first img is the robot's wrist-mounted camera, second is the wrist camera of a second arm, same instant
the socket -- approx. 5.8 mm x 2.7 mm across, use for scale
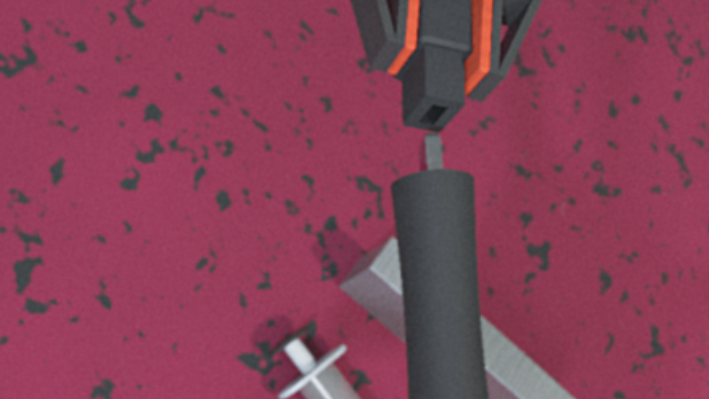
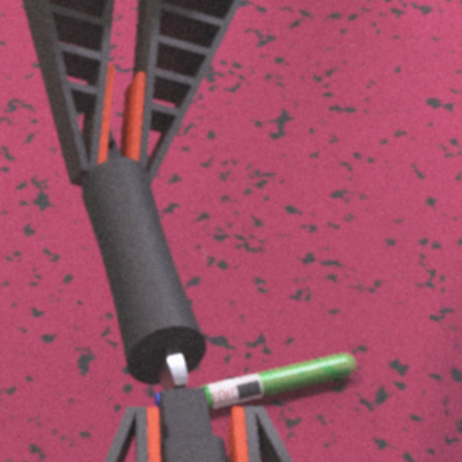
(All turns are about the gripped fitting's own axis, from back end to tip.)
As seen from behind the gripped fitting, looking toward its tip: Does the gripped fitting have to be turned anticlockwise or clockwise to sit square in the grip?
Anticlockwise
